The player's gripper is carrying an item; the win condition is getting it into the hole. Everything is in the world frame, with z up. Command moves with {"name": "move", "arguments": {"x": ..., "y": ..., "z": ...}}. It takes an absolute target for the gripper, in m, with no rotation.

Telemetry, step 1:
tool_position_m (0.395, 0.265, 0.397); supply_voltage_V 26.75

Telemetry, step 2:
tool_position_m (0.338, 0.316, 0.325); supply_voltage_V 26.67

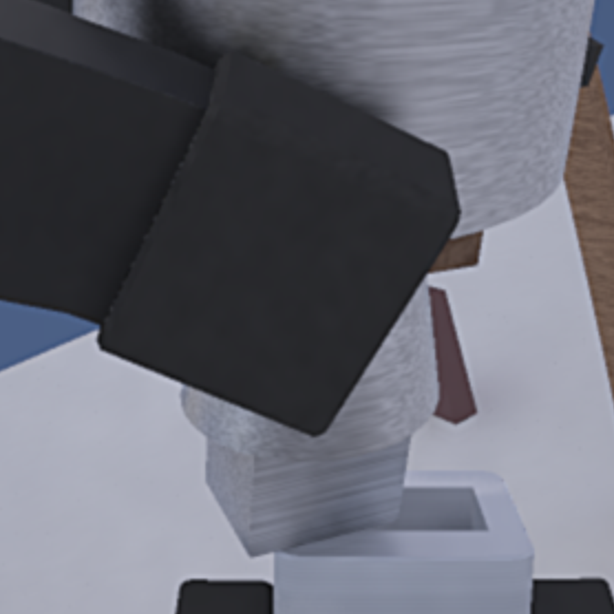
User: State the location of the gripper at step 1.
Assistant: (0.395, 0.265, 0.397)
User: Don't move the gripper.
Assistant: {"name": "move", "arguments": {"x": 0.338, "y": 0.316, "z": 0.325}}
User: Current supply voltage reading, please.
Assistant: 26.67 V
